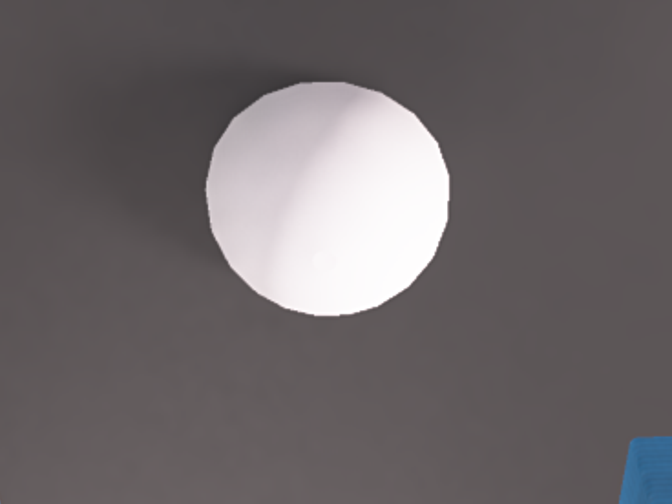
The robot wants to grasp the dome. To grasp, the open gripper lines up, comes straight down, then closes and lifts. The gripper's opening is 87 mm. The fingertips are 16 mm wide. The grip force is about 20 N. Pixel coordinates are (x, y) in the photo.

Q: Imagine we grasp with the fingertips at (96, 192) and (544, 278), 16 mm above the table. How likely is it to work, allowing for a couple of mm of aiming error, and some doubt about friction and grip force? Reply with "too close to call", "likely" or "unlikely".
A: unlikely
